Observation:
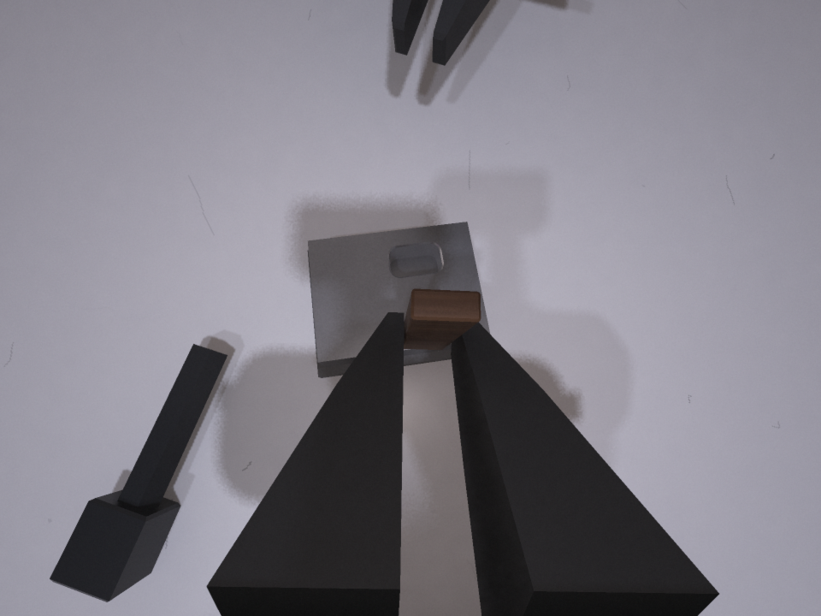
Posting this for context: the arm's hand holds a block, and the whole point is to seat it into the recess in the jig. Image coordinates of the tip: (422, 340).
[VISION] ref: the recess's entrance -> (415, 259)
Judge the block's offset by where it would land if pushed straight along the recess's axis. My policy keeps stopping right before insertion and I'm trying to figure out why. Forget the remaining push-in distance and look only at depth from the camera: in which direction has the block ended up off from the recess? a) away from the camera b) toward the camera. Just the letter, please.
b

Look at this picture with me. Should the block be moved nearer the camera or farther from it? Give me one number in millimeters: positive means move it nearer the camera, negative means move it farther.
-33.1 mm
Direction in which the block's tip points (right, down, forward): [-0.06, 0.22, 0.97]
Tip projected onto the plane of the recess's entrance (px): (420, 344)

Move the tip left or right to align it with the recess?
Left

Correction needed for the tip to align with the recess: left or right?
Left
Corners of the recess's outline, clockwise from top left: (387, 248), (438, 241), (443, 271), (392, 277)
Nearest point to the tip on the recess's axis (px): (416, 248)
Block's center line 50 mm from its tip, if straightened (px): (437, 300)

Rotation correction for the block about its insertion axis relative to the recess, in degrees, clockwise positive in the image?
-10

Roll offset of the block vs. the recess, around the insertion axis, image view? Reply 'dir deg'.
cw 10

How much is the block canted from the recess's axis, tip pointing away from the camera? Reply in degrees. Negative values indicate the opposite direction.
2

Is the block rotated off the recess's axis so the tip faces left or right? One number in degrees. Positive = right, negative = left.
-2

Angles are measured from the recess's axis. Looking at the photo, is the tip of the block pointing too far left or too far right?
It's pointing too far left.
